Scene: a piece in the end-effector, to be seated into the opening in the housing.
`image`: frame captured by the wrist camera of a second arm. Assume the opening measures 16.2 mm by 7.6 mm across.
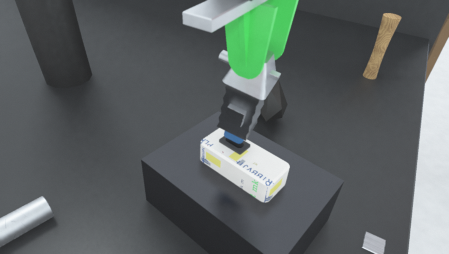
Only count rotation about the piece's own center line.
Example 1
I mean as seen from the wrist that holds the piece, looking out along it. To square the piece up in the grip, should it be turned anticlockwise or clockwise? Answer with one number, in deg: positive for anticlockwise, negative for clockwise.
-8
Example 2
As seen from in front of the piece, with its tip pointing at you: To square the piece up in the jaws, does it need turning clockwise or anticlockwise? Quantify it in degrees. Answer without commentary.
Anticlockwise, 8°
